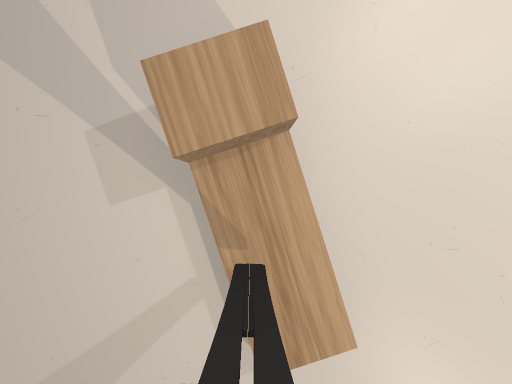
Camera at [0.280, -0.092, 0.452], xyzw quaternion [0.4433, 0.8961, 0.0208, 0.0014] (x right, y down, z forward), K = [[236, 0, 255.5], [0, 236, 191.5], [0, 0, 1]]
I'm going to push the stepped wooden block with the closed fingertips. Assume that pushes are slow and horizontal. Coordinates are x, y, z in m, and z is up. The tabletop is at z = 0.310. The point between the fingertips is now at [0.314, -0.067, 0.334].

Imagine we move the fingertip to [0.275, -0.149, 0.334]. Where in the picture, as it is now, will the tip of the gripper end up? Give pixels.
[165, 104]

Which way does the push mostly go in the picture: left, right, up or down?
up

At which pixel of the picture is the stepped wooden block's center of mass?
[253, 190]

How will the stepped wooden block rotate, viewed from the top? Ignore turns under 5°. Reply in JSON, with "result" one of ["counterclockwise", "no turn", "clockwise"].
{"result": "clockwise"}
